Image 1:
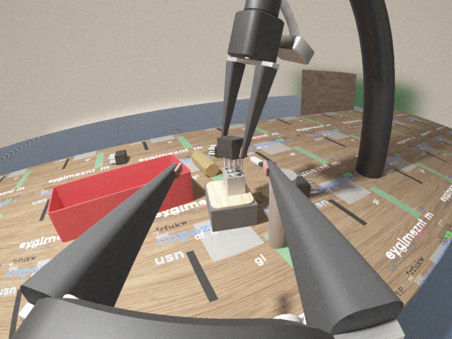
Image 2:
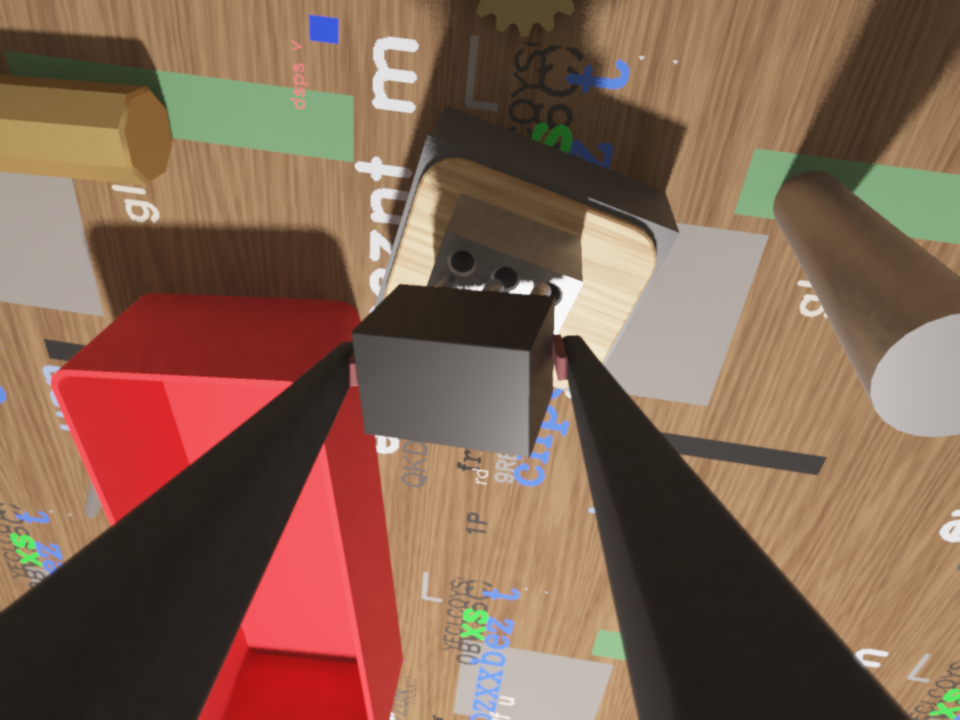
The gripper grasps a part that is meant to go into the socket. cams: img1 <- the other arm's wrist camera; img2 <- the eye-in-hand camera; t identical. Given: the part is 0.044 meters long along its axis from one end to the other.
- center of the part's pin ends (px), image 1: (233, 168)
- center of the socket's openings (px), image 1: (233, 171)
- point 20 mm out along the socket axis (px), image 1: (233, 158)
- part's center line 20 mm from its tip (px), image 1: (232, 154)
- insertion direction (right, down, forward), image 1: [0.04, 0.90, 0.44]
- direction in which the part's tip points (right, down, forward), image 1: [0.06, 0.96, 0.27]
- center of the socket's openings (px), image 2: (497, 298)
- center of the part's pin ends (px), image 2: (495, 308)
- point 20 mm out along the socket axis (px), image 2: (490, 336)
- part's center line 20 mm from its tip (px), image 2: (473, 343)
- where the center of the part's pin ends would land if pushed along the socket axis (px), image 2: (497, 299)
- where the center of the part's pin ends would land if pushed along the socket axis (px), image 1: (233, 171)

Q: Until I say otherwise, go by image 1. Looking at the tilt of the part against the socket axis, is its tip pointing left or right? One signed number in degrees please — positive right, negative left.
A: +1

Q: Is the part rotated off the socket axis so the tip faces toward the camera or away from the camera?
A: toward

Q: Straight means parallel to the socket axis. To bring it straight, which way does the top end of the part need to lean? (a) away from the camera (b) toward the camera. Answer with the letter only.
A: b

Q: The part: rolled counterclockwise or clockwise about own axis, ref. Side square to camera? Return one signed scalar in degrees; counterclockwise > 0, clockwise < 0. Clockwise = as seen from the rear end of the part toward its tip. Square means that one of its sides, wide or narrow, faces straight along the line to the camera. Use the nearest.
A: +33

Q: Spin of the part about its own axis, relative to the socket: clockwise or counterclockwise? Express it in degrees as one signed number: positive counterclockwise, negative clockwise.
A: +22

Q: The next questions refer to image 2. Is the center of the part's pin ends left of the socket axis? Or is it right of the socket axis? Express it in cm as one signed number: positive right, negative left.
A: 0.00
